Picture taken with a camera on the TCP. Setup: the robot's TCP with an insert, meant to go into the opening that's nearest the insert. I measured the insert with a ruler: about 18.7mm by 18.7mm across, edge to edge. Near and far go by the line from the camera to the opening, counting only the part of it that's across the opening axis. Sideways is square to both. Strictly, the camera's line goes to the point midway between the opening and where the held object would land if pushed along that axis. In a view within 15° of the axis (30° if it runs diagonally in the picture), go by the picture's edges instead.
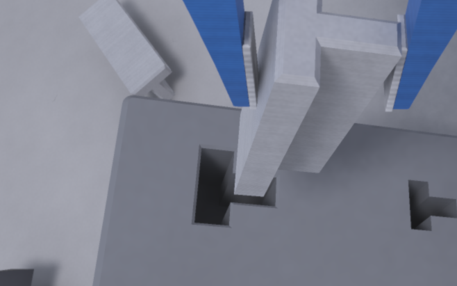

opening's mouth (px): x=238, y=187
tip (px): x=278, y=158
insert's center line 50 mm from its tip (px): x=324, y=63
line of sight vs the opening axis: 22°
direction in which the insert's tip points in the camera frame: [-0.22, 0.39, 0.89]
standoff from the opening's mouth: 3.40 cm
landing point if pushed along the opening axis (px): x=251, y=206
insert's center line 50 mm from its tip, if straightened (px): x=341, y=42
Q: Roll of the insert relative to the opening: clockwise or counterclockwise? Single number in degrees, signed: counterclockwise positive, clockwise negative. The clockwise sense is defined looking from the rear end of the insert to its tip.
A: 0
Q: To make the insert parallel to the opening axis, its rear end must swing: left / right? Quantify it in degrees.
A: right, 1°
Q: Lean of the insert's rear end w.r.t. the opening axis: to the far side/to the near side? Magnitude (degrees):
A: near side, 6°
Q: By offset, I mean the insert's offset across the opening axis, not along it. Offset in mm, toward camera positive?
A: 3.3 mm
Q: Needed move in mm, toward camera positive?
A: -3.3 mm
